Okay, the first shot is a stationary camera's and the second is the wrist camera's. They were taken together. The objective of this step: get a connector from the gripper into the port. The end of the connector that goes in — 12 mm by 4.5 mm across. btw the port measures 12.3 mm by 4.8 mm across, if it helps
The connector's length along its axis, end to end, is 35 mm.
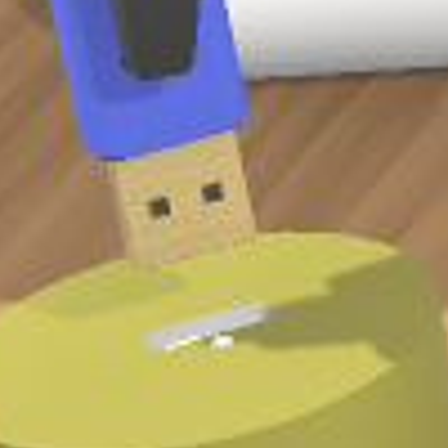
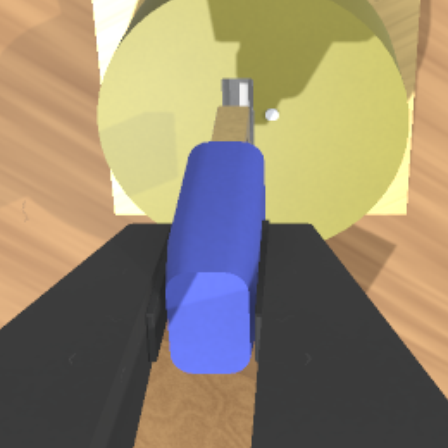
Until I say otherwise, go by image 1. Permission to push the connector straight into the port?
Yes. It's lined up and straight, so guide it straight in.
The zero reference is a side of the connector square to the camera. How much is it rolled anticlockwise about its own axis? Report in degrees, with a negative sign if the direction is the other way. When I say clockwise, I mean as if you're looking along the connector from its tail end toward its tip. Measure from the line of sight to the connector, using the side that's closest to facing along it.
+9
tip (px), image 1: (192, 247)
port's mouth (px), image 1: (210, 324)
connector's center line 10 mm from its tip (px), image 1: (171, 150)
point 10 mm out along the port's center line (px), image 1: (188, 228)
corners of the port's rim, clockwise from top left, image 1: (143, 333), (264, 298), (277, 315), (155, 350)
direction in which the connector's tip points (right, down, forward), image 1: [0.17, 0.82, 0.54]
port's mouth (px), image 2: (238, 113)
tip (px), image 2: (234, 141)
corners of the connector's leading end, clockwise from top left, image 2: (217, 105), (249, 105), (251, 177), (220, 177)
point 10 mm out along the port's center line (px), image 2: (233, 148)
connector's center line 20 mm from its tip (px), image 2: (222, 230)
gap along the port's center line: 8.1 mm
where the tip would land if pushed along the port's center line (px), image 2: (238, 114)
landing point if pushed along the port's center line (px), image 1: (210, 324)
